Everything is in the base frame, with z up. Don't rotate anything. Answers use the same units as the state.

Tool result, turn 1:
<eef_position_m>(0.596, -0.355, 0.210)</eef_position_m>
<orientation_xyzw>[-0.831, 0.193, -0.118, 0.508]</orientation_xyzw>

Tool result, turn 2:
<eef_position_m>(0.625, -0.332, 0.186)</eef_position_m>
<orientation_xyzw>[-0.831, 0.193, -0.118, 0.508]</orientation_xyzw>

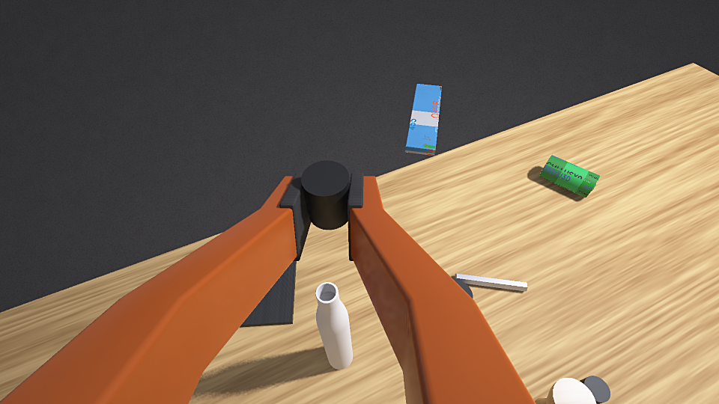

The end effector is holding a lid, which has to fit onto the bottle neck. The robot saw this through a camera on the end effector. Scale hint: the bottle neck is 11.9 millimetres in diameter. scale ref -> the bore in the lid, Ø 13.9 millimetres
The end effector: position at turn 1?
(0.596, -0.355, 0.210)
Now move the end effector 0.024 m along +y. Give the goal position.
(0.625, -0.308, 0.186)
